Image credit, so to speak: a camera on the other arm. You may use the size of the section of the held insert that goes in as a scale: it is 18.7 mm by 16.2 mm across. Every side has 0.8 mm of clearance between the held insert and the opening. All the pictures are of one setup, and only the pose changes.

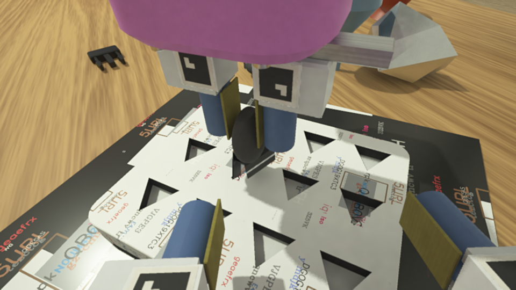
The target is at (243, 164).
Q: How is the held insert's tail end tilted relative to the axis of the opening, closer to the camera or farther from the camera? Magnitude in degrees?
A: 5° closer

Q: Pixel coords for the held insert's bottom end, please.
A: (255, 163)

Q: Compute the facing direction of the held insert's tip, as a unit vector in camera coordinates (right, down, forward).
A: [0.11, 0.65, 0.75]

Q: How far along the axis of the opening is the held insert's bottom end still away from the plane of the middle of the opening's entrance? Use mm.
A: 5.0 mm

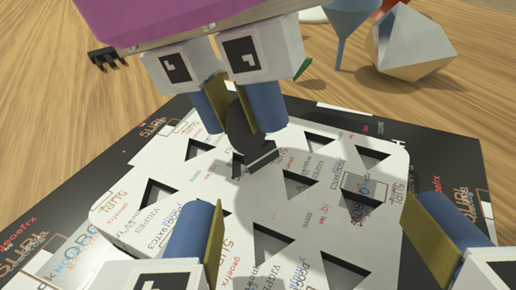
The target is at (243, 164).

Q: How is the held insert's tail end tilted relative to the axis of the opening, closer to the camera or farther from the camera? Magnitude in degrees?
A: 10° farther

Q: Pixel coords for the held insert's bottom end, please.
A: (260, 161)

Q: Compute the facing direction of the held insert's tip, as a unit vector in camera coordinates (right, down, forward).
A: [0.30, 0.78, 0.55]

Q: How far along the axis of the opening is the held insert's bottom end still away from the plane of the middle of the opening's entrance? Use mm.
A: 7.9 mm

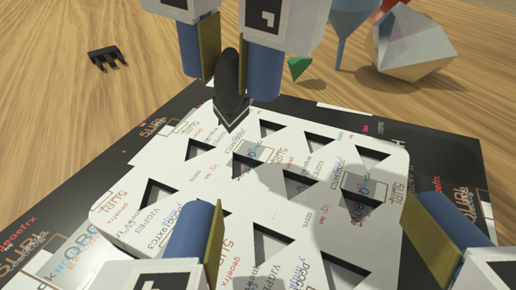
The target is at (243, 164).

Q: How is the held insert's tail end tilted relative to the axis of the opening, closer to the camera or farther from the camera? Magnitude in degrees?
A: 3° closer

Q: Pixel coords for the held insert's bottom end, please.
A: (230, 120)

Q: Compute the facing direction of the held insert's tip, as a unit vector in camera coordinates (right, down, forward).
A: [-0.08, 0.69, 0.72]

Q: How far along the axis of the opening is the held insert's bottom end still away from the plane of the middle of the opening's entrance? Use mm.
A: 27.5 mm

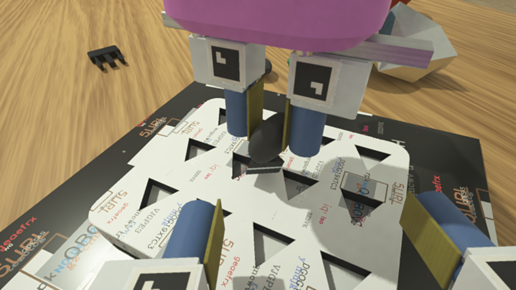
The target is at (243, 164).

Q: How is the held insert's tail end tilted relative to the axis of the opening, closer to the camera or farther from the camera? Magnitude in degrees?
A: 8° closer

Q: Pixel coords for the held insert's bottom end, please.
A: (260, 165)

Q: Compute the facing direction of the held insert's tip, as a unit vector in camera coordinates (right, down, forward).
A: [-0.24, 0.62, 0.75]

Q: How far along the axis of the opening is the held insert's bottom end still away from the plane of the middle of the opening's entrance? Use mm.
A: 5.1 mm
